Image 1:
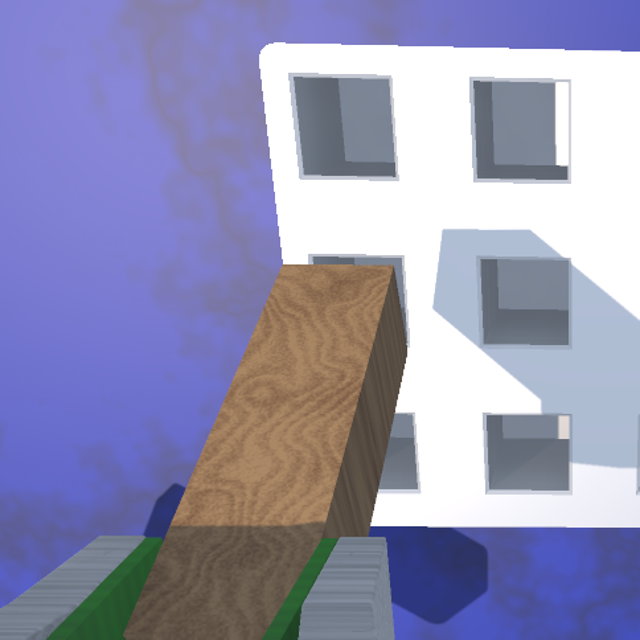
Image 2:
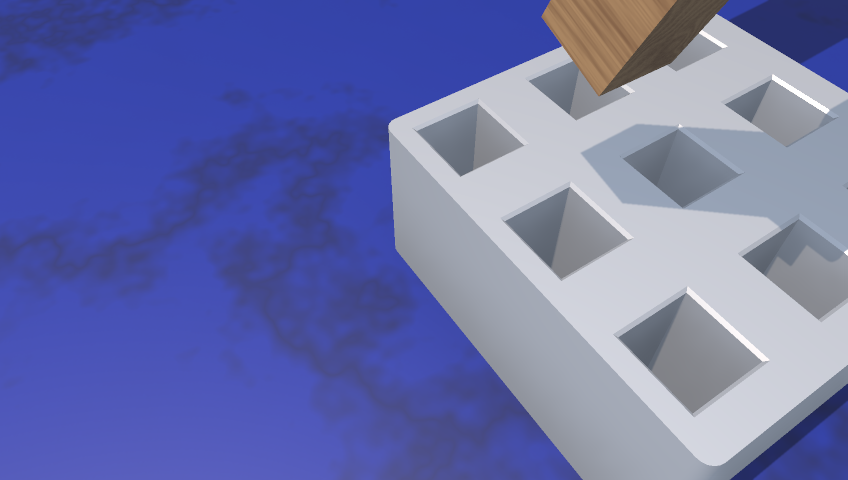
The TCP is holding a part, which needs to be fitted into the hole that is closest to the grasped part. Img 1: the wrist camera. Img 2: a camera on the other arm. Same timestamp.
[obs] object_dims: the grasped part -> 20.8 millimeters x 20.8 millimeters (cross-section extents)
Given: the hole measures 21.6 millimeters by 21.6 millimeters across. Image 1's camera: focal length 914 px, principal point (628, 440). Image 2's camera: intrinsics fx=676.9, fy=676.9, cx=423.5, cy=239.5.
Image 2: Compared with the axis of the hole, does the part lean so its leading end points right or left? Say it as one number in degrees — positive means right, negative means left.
-17
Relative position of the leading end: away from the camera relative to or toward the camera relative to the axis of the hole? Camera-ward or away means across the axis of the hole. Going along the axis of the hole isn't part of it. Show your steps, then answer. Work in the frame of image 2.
Image 2: leading end at (605, 42), hole at (566, 227)
Image 1: leading end at (348, 307), hole at (360, 301)
Let g be the gap along the axis, d the offset away from image 2's camera, and s the offset to the right in image 2
s ≈ -1.3 mm
In image 2 it looks 39.4 mm out along the axis: 0.66 g + 0.75 d = 39.4
In image 1 it looks 2.4 mm out along the axis: 0.33 g - 0.94 d + 0.05 s = 2.4
Solving: g = 44.8 mm, d = 13.1 mm
Final answer: Away
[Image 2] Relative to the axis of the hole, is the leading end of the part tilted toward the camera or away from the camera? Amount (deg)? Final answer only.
Away, 13°
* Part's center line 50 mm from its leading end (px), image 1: (292, 488)
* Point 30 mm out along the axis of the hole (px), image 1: (326, 332)
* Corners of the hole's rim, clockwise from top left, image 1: (311, 257), (401, 258), (407, 344), (320, 343)
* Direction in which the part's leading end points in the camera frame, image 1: [-0.04, -0.68, 0.73]
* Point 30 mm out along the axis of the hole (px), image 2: (588, 137)
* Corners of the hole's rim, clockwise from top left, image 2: (505, 218), (570, 184), (628, 237), (561, 276)
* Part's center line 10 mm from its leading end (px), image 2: (628, 10)
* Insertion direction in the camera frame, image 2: [0.00, 0.63, 0.78]
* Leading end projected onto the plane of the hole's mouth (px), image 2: (569, 190)
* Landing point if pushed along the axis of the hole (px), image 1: (395, 264)
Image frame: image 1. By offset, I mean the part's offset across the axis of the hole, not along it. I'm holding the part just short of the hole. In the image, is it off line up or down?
up
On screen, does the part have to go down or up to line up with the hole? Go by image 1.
Down
